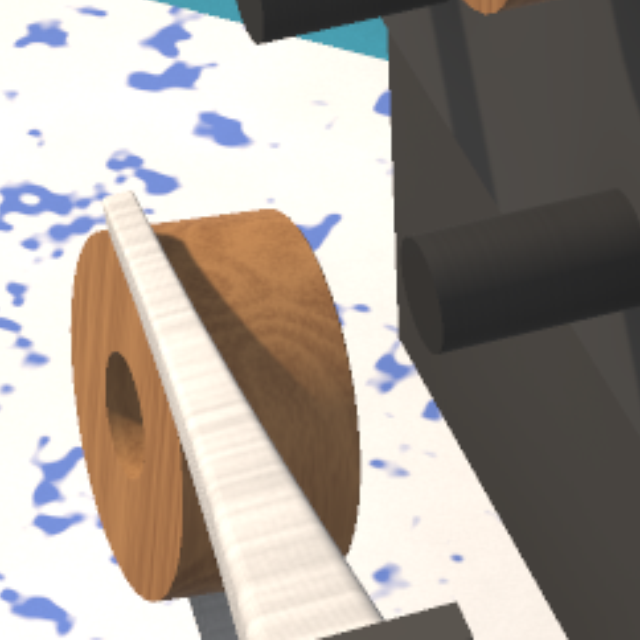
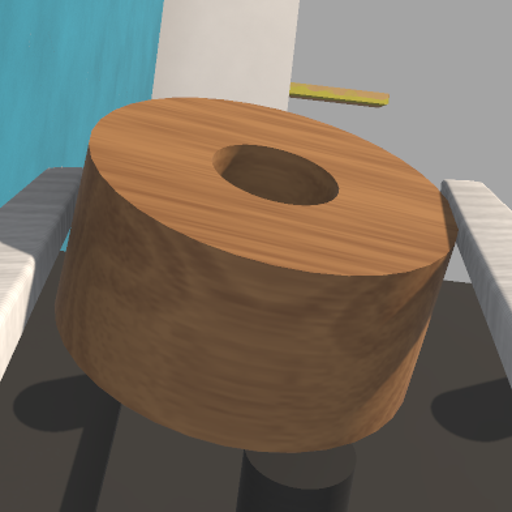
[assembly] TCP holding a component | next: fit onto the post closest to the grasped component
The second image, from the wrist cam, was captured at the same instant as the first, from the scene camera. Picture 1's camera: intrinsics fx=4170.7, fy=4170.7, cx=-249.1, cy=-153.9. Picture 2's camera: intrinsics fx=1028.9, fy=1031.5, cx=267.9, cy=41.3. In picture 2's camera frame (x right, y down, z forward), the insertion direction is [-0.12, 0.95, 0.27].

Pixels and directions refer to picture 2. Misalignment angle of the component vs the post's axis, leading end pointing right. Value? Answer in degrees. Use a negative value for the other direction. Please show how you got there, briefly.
Leading end at (233, 329)
20 mm back along its center line: (272, 187)
If it were straight, that would be at (251, 182)
The difference has a component of 20.8 px right
At about 8.34 px/mm, that's 20.8 / 8.34 = 2.5 mm
Its back end leans asin(2.5 / 20) = 7° that way, so its leading end points left
So: -7
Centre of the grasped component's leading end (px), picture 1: (296, 391)
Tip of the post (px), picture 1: (421, 295)
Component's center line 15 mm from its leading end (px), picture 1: (178, 408)
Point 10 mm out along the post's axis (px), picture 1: (342, 313)
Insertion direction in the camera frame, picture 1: [0.97, -0.21, 0.12]
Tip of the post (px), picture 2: (300, 449)
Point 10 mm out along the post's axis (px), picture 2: (310, 383)
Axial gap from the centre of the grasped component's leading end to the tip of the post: 16.3 mm
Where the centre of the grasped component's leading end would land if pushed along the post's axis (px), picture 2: (219, 440)
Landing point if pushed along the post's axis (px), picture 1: (423, 361)

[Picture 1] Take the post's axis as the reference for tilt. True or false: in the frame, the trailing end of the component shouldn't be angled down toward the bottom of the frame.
False

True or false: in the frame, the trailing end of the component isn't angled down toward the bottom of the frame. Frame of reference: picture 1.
True
